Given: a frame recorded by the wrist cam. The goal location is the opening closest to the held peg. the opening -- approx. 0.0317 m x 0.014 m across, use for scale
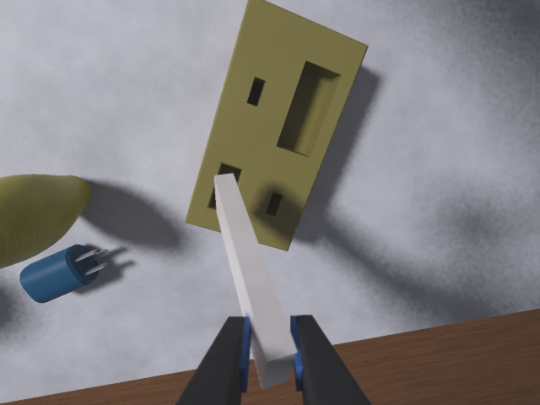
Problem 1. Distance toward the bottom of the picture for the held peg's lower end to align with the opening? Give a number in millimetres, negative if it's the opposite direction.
5.0

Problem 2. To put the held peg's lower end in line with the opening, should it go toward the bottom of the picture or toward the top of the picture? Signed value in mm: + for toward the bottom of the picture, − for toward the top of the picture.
5.0

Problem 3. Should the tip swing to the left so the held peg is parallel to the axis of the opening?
No

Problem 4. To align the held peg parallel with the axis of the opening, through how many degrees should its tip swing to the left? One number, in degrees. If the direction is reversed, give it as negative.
-13

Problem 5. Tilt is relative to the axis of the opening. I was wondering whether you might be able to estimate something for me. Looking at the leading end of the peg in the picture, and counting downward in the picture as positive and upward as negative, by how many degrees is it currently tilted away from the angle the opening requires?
-26°

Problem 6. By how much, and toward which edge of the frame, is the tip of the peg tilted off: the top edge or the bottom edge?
26° toward the top edge

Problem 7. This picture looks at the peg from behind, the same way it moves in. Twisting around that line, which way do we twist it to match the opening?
Clockwise.

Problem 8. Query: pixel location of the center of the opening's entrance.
(225, 189)

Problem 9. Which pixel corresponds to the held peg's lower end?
(224, 194)

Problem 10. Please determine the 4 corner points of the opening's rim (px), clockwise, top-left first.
(222, 163), (242, 170), (228, 213), (208, 207)

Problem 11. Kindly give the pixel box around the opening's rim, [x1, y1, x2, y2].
[208, 163, 242, 213]

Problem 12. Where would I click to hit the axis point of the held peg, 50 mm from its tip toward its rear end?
(246, 266)

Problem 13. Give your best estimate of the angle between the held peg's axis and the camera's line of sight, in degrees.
42°

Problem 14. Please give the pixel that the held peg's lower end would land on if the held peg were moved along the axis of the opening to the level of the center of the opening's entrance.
(227, 182)
